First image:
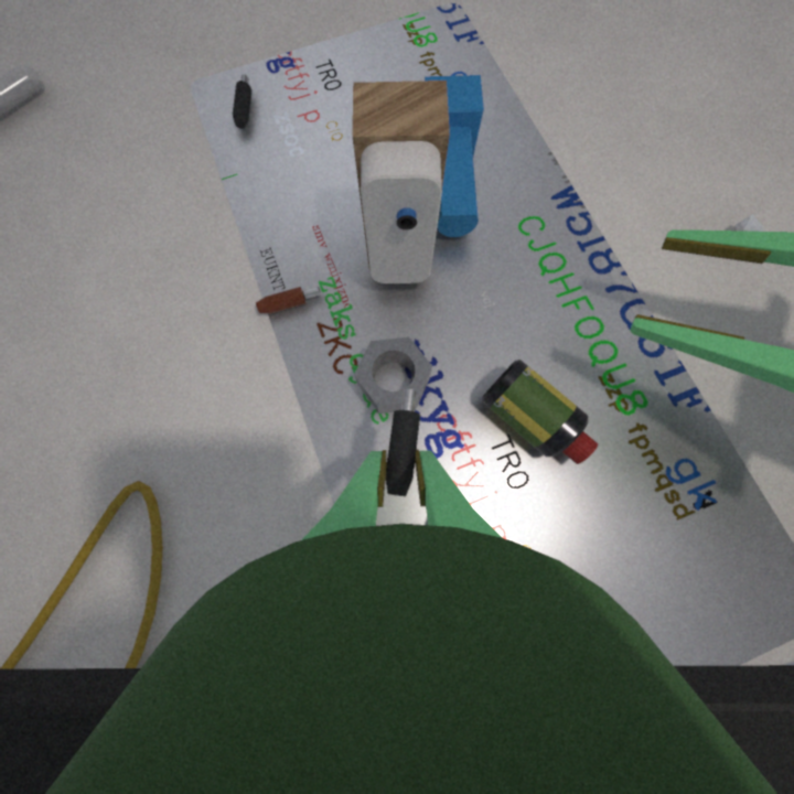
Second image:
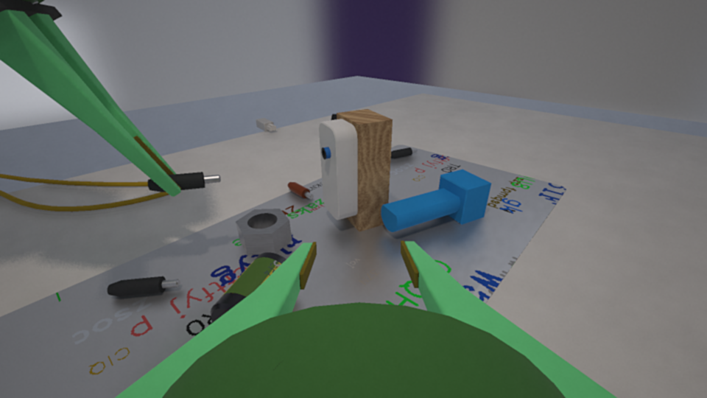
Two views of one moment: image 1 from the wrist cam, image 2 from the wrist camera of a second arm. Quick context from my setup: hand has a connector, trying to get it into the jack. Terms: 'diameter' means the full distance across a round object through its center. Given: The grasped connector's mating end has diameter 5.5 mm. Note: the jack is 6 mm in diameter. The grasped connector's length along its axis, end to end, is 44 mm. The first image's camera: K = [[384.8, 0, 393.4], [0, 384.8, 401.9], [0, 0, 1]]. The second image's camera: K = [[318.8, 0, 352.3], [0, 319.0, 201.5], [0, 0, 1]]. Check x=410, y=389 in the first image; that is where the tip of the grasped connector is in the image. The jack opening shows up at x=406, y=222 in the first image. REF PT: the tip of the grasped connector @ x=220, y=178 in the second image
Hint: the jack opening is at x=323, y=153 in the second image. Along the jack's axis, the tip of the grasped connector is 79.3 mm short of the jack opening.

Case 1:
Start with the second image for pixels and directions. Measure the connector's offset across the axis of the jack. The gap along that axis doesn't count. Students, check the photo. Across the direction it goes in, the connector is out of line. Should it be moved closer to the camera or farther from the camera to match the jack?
Closer

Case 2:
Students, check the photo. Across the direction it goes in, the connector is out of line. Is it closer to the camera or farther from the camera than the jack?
Farther

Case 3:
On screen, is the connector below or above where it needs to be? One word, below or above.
below

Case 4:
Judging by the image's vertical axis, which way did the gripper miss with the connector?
Down

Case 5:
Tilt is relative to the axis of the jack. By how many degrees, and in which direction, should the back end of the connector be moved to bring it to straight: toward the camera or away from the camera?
7°, toward the camera

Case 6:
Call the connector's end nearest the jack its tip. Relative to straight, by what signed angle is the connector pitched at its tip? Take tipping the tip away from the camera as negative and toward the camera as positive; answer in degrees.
+7°

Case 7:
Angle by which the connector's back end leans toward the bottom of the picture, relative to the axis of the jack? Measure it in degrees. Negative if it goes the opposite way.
-6

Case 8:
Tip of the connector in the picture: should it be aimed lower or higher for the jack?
higher
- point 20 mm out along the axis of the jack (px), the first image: x=407, y=260
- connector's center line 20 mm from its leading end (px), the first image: x=404, y=434
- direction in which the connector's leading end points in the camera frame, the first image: [0.13, -0.95, 0.29]
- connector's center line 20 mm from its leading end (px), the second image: x=189, y=181
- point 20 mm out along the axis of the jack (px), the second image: x=299, y=157
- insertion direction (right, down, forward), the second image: [0.89, -0.23, 0.39]
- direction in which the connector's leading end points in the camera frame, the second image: [0.95, -0.12, 0.29]
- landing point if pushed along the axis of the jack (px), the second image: x=324, y=158
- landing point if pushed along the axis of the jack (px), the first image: x=406, y=229
